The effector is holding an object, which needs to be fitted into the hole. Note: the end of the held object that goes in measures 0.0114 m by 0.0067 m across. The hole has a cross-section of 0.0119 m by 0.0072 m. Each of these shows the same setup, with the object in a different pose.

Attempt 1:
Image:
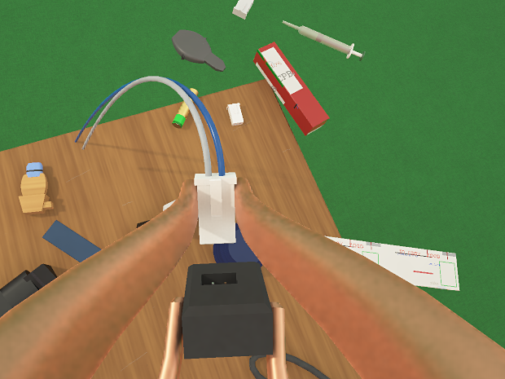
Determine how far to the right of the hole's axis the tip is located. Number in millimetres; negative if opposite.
0.0
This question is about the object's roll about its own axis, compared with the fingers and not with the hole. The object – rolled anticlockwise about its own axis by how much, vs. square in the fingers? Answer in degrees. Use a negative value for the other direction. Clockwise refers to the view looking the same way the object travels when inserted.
0
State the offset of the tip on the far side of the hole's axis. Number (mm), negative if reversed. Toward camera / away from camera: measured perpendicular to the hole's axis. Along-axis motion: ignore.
0.0
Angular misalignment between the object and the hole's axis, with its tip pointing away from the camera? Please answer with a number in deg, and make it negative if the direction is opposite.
0
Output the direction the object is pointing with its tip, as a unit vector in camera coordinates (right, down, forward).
[0.03, 0.98, 0.21]

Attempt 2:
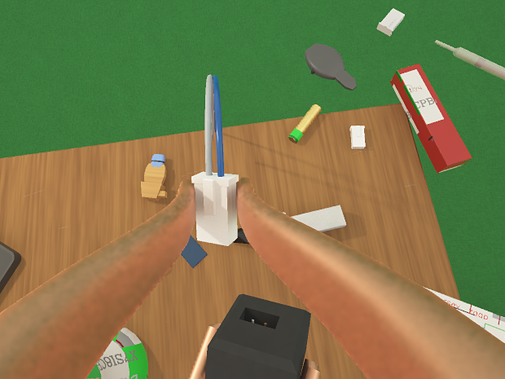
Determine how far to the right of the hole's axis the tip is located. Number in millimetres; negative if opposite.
-15.9
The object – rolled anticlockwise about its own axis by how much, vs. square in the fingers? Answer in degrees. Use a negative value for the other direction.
-29
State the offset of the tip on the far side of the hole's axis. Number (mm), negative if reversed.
3.9
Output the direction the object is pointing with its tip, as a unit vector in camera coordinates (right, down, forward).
[0.03, 0.98, 0.21]

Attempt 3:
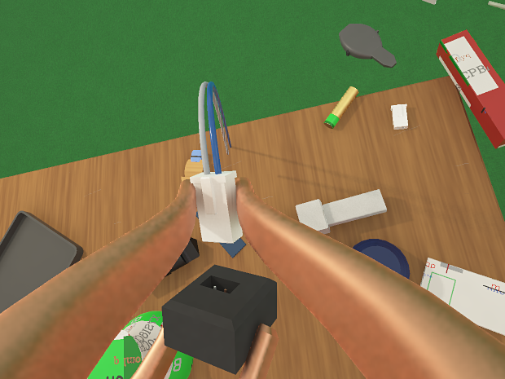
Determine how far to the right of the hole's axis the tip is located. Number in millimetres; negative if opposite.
1.4
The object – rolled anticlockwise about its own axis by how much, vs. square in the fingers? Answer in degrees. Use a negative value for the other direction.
-31
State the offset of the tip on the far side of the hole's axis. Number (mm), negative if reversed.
-2.5
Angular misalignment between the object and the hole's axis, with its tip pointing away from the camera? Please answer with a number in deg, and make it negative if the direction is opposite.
-4
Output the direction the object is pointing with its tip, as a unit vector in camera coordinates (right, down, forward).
[0.14, 0.98, 0.15]

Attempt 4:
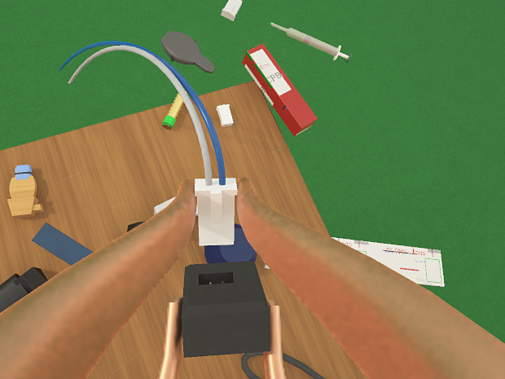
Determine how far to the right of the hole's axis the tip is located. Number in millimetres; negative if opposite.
0.5
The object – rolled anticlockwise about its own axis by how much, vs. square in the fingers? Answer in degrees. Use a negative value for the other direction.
1
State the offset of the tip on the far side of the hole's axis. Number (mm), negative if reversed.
1.6
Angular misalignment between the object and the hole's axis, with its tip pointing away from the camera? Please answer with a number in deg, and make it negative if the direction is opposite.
16
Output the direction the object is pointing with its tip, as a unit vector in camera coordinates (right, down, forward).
[0.00, 0.89, 0.46]

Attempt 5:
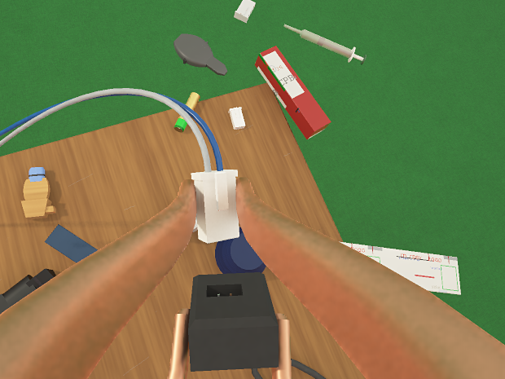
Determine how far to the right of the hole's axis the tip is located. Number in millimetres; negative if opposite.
-1.2
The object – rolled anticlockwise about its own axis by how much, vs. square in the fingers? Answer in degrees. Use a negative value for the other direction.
26
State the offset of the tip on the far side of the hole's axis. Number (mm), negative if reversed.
-1.8
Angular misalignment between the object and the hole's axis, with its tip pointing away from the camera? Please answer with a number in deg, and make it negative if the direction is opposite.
-9
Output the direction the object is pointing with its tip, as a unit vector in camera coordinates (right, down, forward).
[0.07, 1.00, 0.06]

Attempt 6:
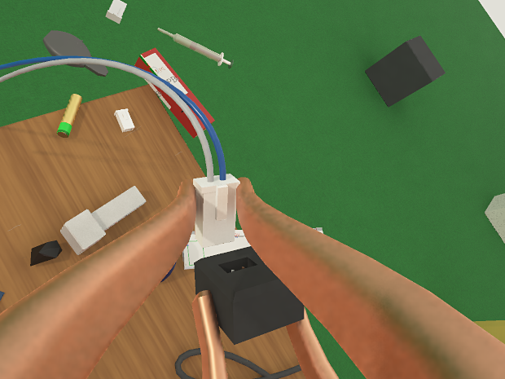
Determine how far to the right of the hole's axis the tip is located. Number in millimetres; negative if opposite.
-7.6
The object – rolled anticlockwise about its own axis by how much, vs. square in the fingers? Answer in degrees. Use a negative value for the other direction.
23
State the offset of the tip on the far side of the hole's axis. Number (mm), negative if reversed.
-4.0
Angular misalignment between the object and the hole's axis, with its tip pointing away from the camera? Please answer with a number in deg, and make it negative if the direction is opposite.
9
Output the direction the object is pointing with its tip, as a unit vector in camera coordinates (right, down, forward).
[-0.04, 0.94, 0.35]

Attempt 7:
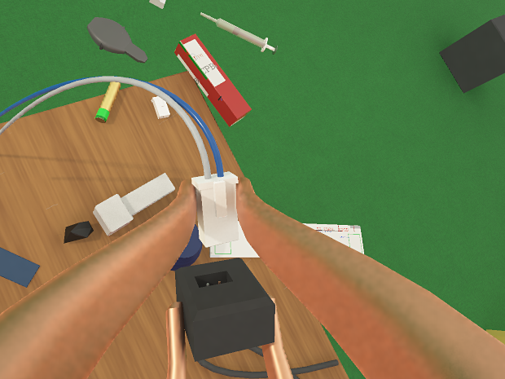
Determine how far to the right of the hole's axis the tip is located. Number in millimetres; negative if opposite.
2.1
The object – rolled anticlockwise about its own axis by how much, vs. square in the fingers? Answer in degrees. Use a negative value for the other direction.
19
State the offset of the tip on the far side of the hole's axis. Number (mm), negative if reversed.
-2.2
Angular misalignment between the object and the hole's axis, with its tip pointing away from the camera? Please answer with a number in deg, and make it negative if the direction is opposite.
1
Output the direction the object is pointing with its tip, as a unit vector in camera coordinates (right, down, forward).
[0.06, 0.96, 0.27]

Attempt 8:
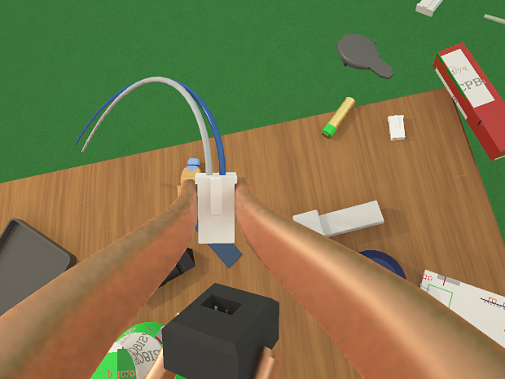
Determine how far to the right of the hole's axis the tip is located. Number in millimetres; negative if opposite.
-1.1
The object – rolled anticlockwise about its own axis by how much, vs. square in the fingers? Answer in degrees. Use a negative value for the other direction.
0
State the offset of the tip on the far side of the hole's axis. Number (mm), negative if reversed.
2.1
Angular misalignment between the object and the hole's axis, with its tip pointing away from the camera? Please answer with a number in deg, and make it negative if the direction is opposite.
-1
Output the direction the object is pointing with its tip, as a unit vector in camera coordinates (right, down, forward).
[0.00, 0.98, 0.18]
